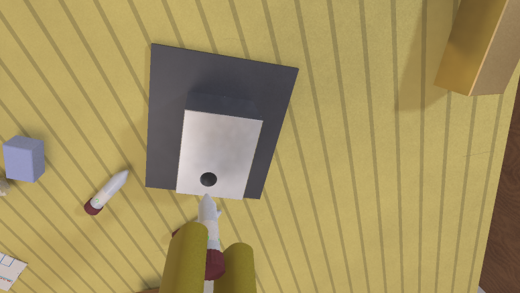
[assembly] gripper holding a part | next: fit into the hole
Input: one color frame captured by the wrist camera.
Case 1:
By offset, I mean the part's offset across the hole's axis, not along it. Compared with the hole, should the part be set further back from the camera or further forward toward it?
Further forward
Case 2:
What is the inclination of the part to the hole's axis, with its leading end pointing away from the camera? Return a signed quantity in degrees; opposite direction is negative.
-5
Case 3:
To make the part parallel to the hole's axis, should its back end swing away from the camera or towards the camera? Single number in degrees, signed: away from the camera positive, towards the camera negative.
-5
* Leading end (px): [206, 195]
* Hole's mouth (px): [208, 179]
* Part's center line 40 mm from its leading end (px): [209, 255]
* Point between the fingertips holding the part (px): [211, 245]
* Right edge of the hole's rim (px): [217, 179]
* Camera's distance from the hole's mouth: 16.2 cm
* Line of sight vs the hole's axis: 33 degrees
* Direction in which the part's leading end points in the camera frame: [-0.07, -0.57, 0.82]
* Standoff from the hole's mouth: 13.1 mm
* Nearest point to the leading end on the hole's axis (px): [208, 192]
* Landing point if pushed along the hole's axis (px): [206, 182]
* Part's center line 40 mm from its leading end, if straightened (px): [207, 250]
